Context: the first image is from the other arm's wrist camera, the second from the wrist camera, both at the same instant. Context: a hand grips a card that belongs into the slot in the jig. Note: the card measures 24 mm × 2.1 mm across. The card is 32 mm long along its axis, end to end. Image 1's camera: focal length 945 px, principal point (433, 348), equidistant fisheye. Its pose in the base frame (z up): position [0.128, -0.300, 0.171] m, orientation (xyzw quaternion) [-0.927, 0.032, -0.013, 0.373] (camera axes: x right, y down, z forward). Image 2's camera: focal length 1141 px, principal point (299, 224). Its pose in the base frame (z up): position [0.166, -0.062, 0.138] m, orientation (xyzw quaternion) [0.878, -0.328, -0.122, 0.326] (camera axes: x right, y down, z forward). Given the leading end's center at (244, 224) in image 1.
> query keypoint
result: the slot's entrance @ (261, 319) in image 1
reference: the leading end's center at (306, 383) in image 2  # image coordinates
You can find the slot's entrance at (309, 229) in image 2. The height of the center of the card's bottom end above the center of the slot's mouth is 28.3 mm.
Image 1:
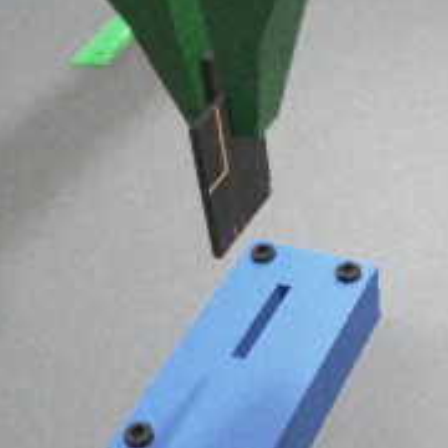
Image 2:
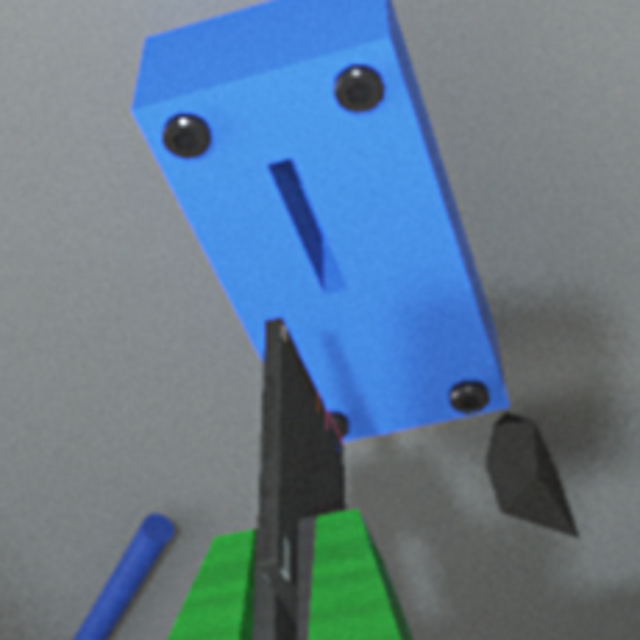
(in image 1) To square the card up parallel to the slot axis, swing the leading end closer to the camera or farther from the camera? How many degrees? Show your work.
If it were straight, the card would be seen about 52° from end-on
It's seen about 52° from end-on
Its back end leans 52 - 52 = 0°
Answer: 0°
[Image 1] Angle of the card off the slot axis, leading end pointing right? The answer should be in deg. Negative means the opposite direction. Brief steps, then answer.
Leading end at (244, 224)
30 mm back along its center line: (224, 104)
If it were straight, that would be at (225, 104)
The difference has a component of 0.2 px left
At about 5.12 px/mm, that's 0.2 / 5.12 = 0.0 mm
Its back end leans asin(0.0 / 30) = 0° that way
Answer: 0
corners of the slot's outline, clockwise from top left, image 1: (278, 283), (291, 286), (244, 359), (230, 355)
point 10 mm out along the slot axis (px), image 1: (256, 288)
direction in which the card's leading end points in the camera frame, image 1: [0.00, 0.69, 0.72]
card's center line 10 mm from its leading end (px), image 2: (306, 449)
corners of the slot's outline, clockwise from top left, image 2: (266, 164), (292, 157), (348, 289), (324, 295)
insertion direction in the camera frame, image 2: [0.00, -0.65, 0.76]
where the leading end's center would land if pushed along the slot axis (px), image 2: (305, 229)
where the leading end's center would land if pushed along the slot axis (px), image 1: (260, 318)
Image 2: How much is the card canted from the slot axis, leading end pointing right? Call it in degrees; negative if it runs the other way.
0
